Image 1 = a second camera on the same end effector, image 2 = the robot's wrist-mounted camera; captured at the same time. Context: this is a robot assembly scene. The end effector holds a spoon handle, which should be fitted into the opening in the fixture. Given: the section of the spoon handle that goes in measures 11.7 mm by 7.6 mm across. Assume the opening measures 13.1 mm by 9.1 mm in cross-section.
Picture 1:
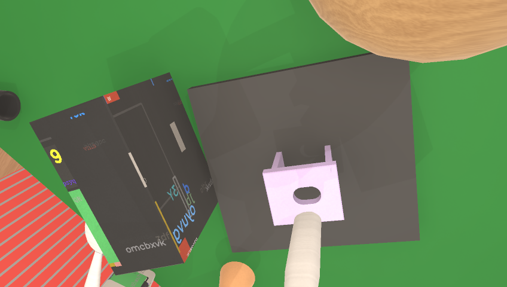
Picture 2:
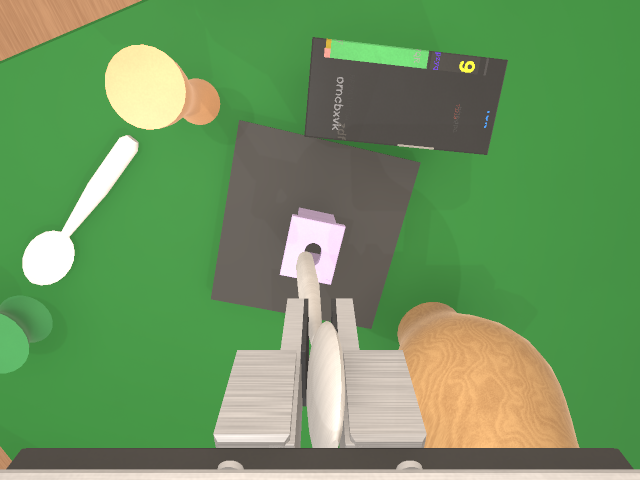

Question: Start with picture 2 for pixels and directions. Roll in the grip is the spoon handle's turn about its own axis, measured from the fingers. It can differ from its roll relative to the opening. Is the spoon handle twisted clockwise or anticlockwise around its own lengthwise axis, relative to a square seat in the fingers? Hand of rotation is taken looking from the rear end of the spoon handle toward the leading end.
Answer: Clockwise
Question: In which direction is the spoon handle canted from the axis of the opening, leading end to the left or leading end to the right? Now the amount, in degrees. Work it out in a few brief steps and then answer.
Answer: Leading end at (304, 259)
50 mm back along its center line: (310, 303)
If it were straight, that would be at (303, 304)
The difference has a component of 7.4 px to the right
At about 2.63 px/mm, that's 7.4 / 2.63 = 2.8 mm
Its rear end leans asin(2.8 / 50) = 3° that way, so its leading end points to the left
So: Left, 3 degrees
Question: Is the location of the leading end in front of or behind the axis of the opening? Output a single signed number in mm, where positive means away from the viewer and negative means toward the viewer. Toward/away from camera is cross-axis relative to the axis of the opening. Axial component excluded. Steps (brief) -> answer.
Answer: Picture 2: leading end at (304, 259), opening at (312, 254)
Picture 1: leading end at (308, 216), opening at (306, 195)
Let g be the gap along the axis, d the offset away from picture 2's camera, and s the offset to the right in picture 2
s ≈ -4.4 mm
In picture 2 it looks 2.4 mm out along the axis: 0.32 g + 0.95 d + 0.03 s = 2.4
In picture 1 it looks 8.9 mm out along the axis: 0.49 g - 0.38 d - 0.79 s = 8.9
Solving: g = 10.4 mm, d = -0.8 mm
So: -0.8
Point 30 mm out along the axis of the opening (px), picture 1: (304, 234)
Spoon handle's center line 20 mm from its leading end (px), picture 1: (305, 242)
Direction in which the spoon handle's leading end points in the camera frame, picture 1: [0.20, -0.30, 0.93]
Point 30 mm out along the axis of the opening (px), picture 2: (313, 275)
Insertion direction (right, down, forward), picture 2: [-0.04, -0.28, 0.96]
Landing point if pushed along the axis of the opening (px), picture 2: (304, 253)
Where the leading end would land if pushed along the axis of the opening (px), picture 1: (308, 204)
